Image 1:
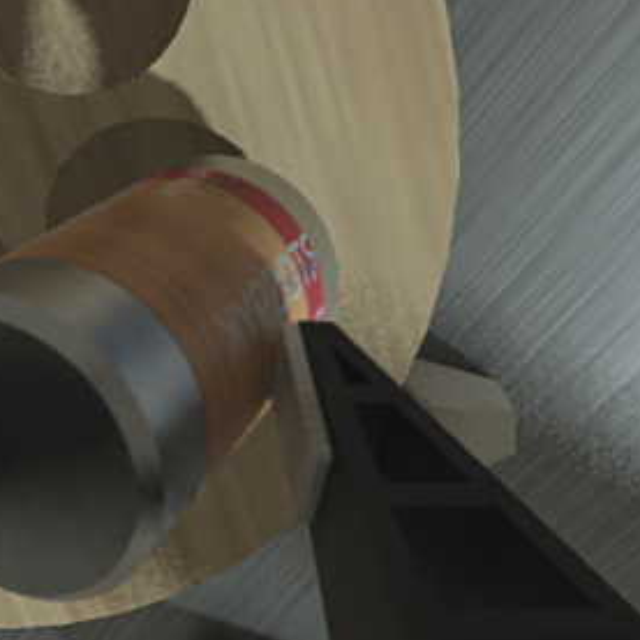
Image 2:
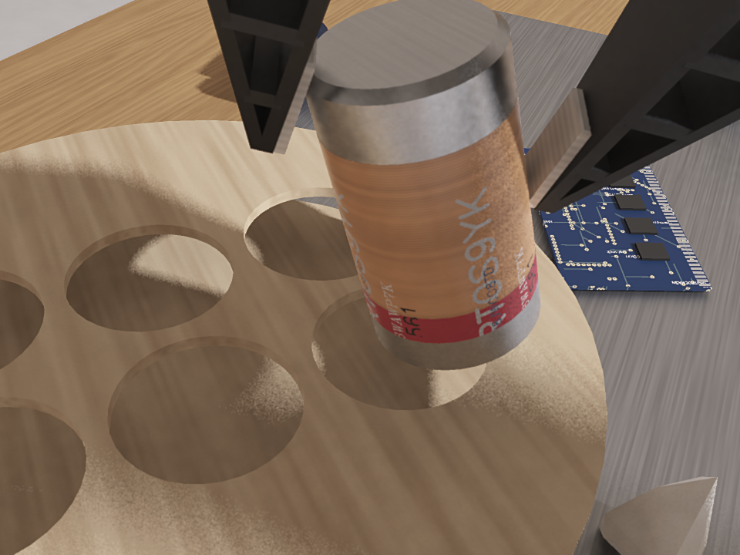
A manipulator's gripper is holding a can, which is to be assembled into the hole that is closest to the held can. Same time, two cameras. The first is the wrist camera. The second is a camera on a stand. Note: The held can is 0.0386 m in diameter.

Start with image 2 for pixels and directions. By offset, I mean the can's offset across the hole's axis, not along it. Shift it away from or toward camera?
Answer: Toward
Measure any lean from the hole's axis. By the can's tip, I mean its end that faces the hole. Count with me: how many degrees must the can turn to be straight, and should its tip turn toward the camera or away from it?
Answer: 2 degrees, toward the camera.
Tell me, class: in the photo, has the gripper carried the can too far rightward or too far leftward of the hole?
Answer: It has carried it too far rightward.
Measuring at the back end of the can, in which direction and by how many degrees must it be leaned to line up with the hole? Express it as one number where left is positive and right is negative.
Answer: -15°
